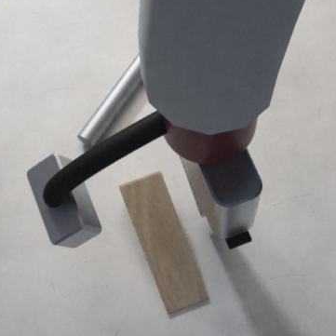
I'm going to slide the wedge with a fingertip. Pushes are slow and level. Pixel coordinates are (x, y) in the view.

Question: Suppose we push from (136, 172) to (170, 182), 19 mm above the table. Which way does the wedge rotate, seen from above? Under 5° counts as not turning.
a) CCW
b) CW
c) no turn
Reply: b
